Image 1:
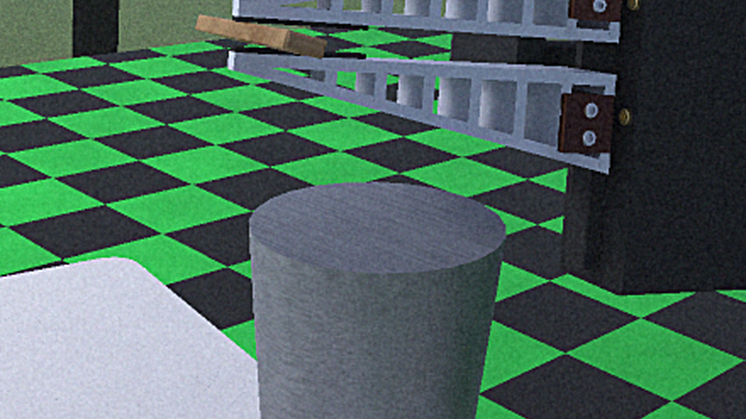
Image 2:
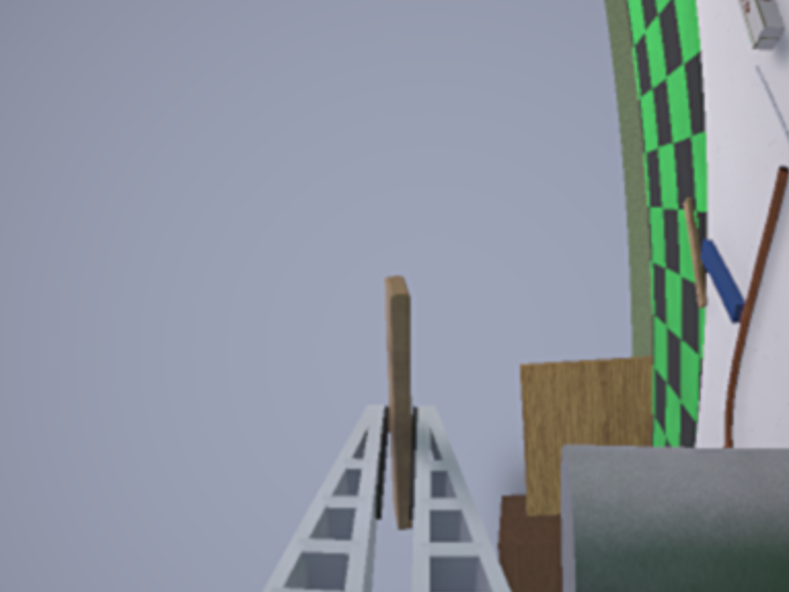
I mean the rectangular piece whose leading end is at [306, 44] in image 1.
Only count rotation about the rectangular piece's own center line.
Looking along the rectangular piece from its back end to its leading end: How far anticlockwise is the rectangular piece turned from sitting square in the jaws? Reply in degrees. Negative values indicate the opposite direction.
11.6
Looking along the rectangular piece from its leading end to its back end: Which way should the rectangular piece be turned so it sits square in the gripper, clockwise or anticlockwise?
Anticlockwise
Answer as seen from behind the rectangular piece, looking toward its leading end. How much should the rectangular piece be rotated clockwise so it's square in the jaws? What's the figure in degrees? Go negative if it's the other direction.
11.6
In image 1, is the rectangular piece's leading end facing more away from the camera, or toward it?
Toward
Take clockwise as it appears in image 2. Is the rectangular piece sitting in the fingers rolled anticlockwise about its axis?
Yes
